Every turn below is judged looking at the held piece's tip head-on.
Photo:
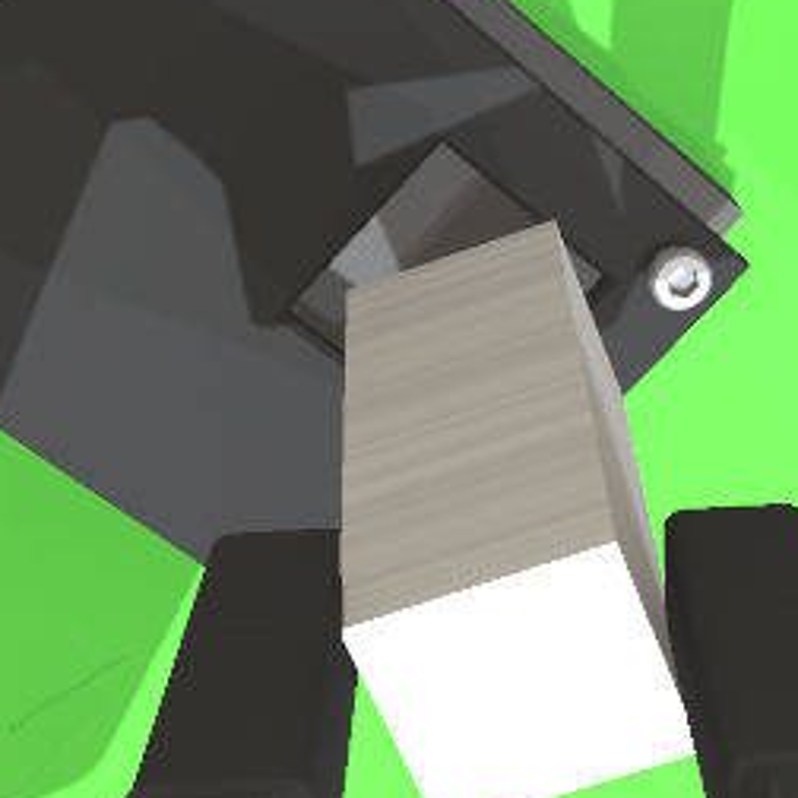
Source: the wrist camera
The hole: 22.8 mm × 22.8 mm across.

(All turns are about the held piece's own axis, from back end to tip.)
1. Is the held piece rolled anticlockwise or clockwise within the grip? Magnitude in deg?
16.8° clockwise
